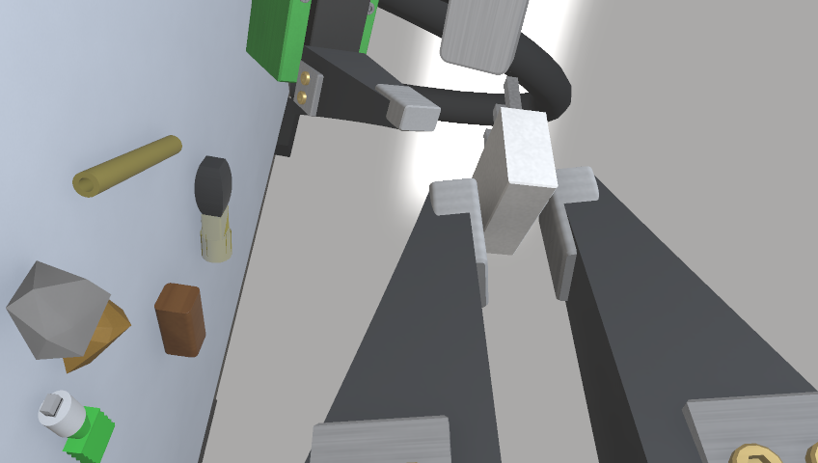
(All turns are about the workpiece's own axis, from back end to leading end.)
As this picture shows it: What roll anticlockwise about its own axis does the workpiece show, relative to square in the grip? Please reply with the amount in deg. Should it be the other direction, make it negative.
-16
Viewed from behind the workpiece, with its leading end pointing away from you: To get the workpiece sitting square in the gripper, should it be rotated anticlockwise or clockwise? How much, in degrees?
Anticlockwise, 16°
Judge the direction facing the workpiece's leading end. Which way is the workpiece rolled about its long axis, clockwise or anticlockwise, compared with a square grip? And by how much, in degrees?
Anticlockwise, 16°
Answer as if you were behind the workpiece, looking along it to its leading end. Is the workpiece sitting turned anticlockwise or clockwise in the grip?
Clockwise
